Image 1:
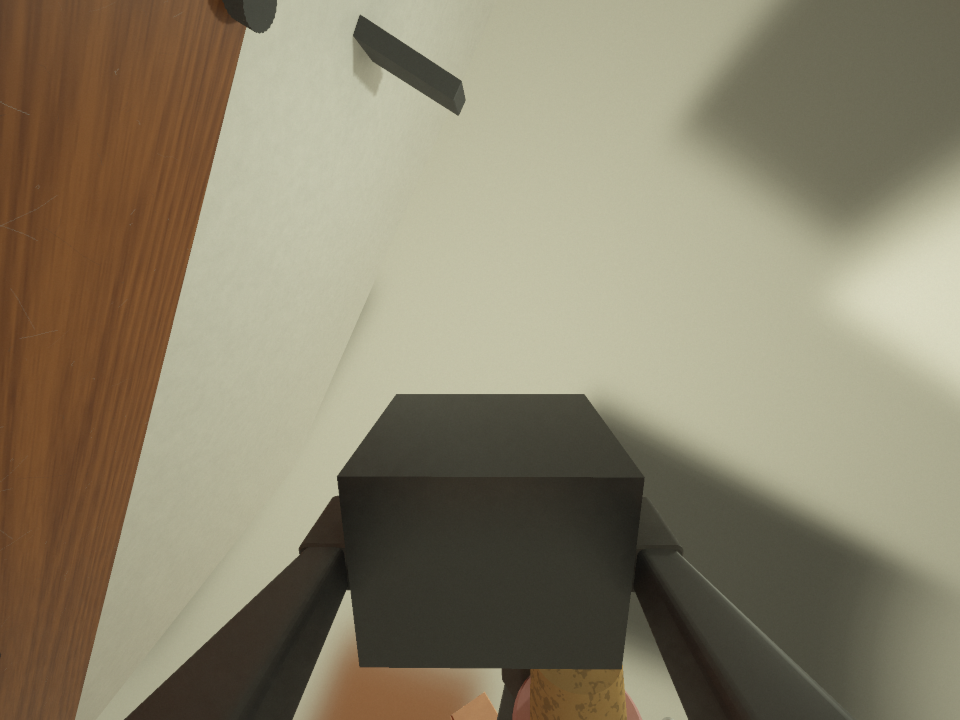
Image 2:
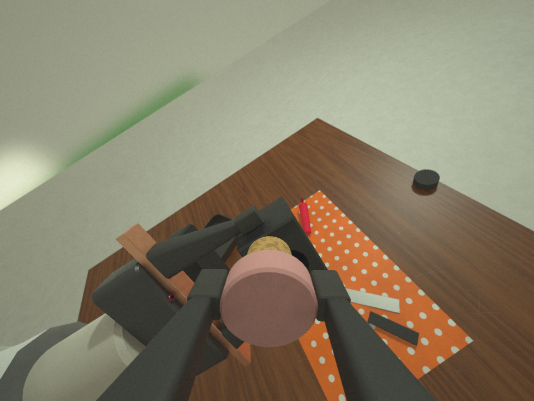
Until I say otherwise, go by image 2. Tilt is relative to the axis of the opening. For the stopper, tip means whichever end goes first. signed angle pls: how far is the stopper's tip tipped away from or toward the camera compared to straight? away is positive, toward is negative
+2°
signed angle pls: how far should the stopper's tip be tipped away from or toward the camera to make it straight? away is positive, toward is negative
-2°
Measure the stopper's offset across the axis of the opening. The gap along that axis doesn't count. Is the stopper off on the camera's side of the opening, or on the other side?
the camera's side
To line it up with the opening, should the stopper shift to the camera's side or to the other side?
the other side
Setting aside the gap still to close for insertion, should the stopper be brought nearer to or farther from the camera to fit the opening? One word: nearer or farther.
farther
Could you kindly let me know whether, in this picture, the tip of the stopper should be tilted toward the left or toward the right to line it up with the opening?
The tip should be tilted toward the left.
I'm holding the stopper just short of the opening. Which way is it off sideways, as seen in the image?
Left.
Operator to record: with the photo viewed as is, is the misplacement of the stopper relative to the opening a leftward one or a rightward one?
Leftward
